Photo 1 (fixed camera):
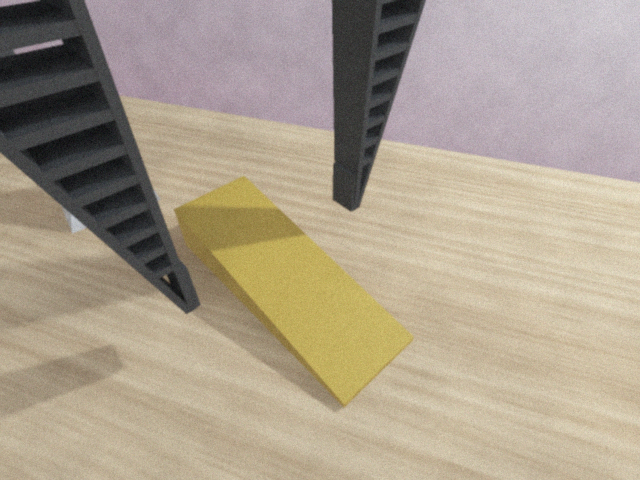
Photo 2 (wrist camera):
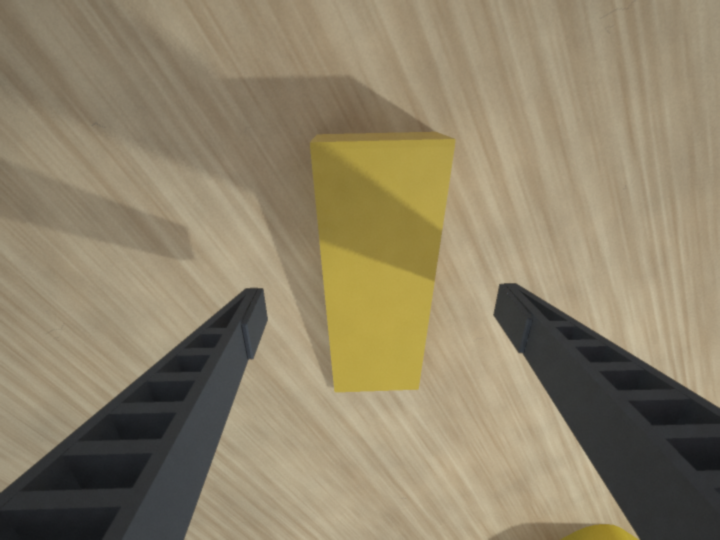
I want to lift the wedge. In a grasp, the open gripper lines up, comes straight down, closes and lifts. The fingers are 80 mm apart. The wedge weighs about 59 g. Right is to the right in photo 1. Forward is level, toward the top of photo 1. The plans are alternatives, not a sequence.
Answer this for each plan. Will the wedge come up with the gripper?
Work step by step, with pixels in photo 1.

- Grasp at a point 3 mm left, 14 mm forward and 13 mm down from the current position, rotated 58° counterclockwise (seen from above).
Open fingertips: (266, 195) and (282, 312)
Their height above the table: 11 mm
Way in: a finger hits the wedge at (267, 314).
Answer: No

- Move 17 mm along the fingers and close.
Open fingertips: (202, 320) and (340, 232)
Their height above the table: 7 mm
Way in: clear.
The fingers overlap it by 9 mm from their tips.
Width at the pads: 40 mm
Once gripped, the pads press on it head-on.
Weight: about 59 g
Center of mass: (265, 258), 10 mm horizontally from the middle of where it's gripped
The pads can hold that.
Answer: Yes
